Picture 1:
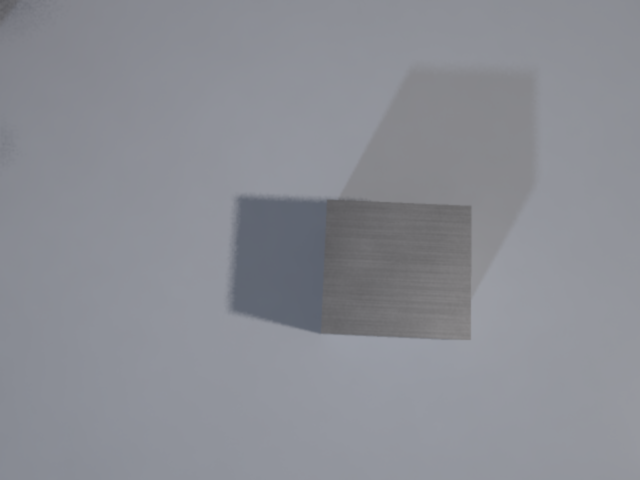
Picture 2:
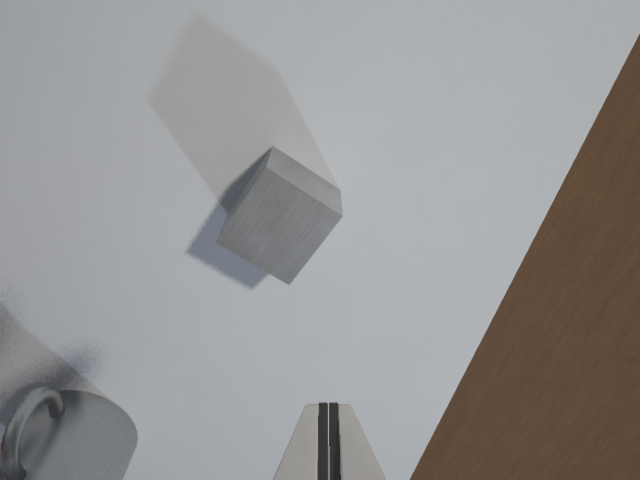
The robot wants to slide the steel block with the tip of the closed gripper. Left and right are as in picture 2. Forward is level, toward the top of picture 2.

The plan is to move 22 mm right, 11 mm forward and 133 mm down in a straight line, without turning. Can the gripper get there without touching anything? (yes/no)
yes
